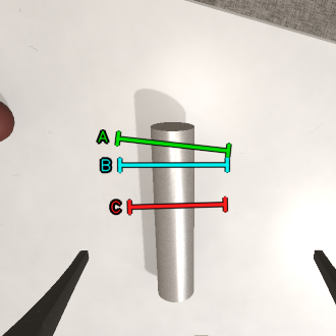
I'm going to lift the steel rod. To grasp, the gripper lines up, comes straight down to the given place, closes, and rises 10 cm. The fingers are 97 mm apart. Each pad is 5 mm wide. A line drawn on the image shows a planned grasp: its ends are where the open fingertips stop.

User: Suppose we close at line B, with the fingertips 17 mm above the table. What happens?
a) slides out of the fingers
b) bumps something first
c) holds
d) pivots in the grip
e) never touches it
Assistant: d
